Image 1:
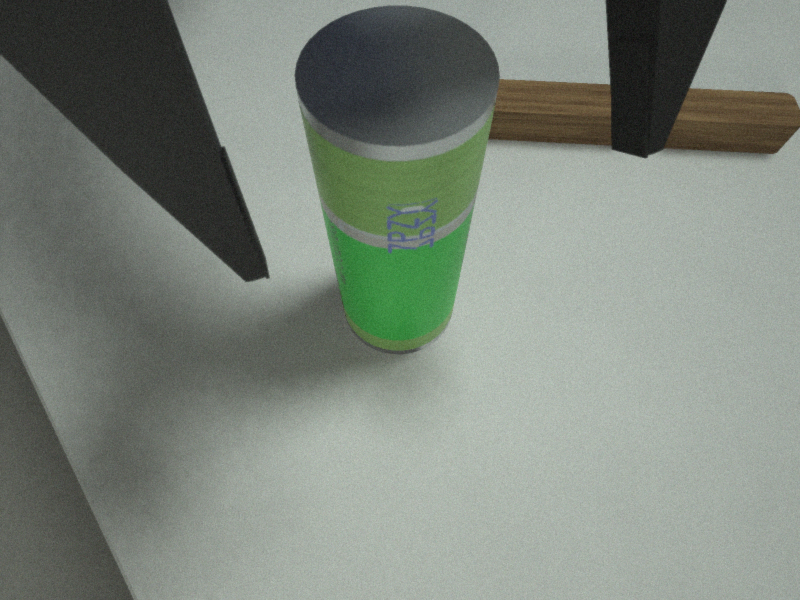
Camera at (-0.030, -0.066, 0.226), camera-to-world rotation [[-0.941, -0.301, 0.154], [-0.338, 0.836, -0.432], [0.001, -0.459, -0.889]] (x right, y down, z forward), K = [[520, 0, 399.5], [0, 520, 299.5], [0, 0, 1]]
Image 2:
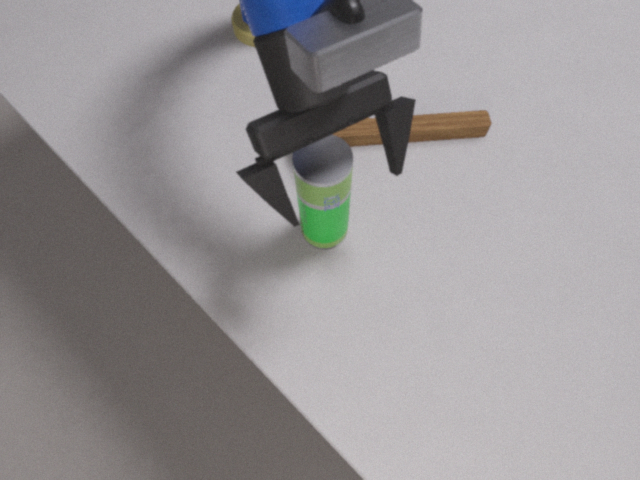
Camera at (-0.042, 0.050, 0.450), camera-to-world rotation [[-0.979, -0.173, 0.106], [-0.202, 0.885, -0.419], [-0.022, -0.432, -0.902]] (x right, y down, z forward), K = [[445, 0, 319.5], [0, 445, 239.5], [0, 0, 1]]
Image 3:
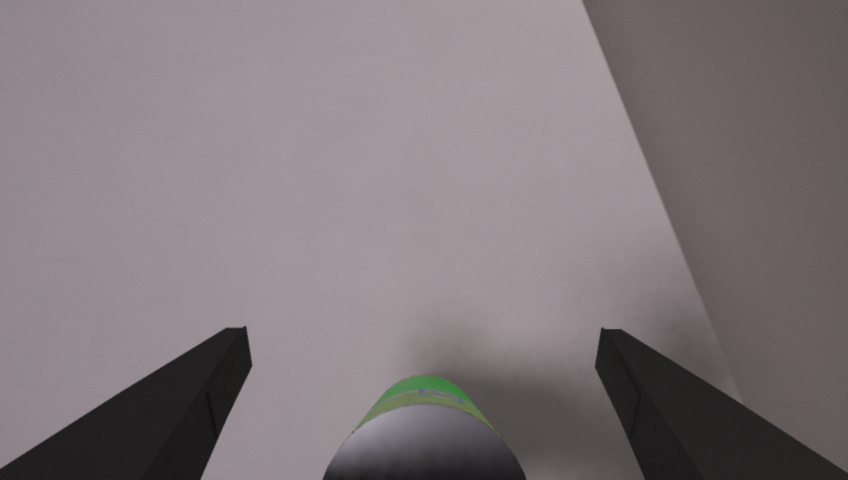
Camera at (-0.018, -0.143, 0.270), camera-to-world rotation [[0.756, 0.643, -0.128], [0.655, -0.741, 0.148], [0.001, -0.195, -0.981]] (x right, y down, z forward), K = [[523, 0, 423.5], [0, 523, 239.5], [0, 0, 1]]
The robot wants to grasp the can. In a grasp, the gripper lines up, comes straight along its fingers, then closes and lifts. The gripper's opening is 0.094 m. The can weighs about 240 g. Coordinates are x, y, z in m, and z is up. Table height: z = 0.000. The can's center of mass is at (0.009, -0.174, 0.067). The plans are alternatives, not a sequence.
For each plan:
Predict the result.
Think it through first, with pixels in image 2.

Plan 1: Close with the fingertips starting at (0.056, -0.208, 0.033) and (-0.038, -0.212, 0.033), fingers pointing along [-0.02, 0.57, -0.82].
Open fingertips: (289, 181) and (373, 192)
Their height above the table: 0.033 m
Way in: clear.
Between the pads: nothing. They close 0.005 m to the side of it.
Answer: The fingers miss it, and close on air.

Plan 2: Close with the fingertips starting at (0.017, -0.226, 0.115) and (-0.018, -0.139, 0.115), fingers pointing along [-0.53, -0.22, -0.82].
Open fingertips: (325, 124) and (345, 208)
Their height above the table: 0.115 m
Way in: clear.
The fingers overlap it by 0.028 m from their tips.
Width at the pads: 0.052 m
Once gripped, the pads press on it head-on.
Weight: about 240 g
Center of mass: (323, 198)
The pads can hold that.
Answer: It's held firmly, and lifts cleanly.

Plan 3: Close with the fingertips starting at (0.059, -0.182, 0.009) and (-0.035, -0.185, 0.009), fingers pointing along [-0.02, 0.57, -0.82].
Open fingertips: (282, 211) and (364, 222)
Their height above the table: 0.009 m
Way in: clear.
The fingers overlap it by 0.039 m from their tips.
Width at the pads: 0.051 m
Once gripped, the pads press on it about 10° from head-on.
Weight: about 240 g
Center of mass: (323, 198)
The pads can hold that.
Answer: It's held firmly, and lifts cleanly.
